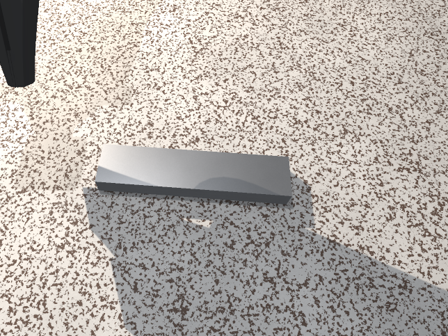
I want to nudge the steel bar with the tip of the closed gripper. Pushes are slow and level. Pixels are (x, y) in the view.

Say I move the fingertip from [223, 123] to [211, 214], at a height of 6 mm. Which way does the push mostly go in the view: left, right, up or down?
down

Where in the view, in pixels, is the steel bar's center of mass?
[193, 173]

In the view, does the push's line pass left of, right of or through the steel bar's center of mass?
Right of it

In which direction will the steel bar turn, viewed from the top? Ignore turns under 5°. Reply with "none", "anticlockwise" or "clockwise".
clockwise
